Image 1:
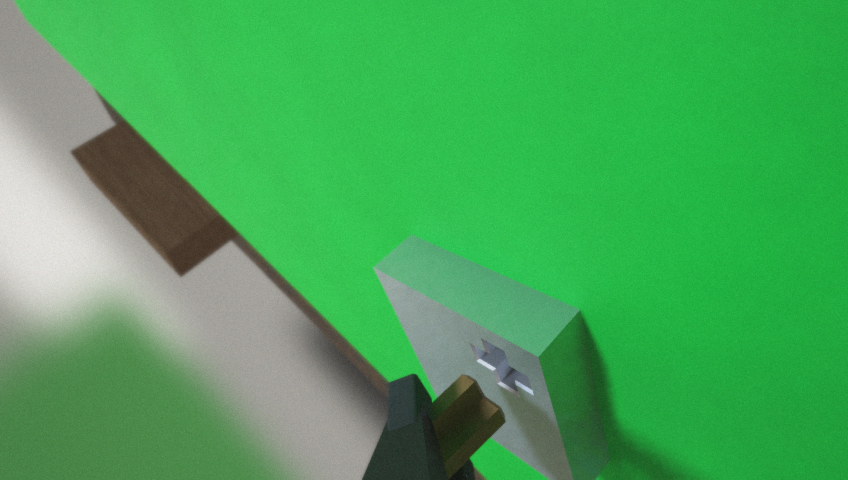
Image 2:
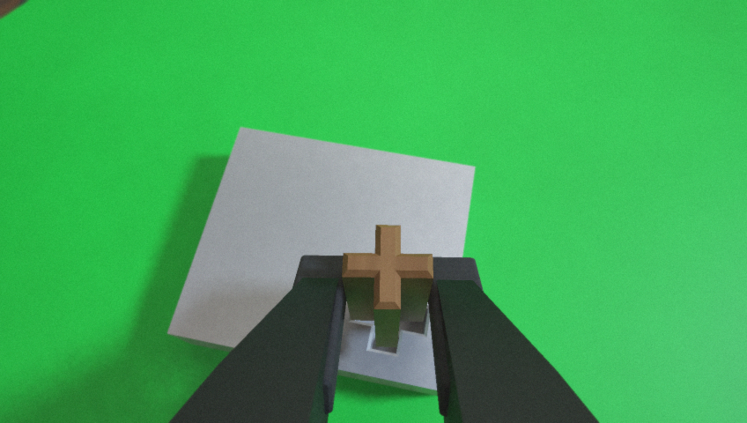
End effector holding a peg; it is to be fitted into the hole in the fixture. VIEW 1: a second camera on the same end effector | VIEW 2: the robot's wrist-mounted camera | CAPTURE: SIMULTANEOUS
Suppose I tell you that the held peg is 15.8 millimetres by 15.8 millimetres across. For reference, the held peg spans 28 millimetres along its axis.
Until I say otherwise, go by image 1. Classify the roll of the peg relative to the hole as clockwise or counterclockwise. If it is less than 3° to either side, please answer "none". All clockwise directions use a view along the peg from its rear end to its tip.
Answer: counterclockwise
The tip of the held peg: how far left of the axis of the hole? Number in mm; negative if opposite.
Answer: -1.6
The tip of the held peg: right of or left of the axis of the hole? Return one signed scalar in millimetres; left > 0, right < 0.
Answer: -1.6
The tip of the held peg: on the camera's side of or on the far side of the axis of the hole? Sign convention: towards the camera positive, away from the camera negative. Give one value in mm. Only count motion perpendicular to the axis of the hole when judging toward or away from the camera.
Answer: +0.4
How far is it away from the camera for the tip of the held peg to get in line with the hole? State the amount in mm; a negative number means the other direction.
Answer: +0.4
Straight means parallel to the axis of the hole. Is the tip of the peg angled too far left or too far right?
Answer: Too far right
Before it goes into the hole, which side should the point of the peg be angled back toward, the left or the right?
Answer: It should be angled back toward the left.
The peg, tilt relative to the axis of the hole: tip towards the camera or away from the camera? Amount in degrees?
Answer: 4° towards
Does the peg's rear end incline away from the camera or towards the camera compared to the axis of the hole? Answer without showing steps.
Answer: away
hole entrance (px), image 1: (500, 368)
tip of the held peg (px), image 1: (483, 397)
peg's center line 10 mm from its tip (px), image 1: (453, 426)
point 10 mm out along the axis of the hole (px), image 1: (474, 397)
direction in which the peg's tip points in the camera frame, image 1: [0.74, -0.59, 0.33]
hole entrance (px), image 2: (390, 313)
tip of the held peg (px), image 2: (387, 312)
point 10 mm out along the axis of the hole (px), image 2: (390, 304)
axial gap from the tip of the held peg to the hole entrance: 8.4 mm
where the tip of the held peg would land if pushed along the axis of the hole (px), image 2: (386, 319)
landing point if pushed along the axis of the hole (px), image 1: (506, 372)
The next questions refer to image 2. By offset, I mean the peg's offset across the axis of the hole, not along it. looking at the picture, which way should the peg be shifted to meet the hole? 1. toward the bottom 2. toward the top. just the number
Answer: 2
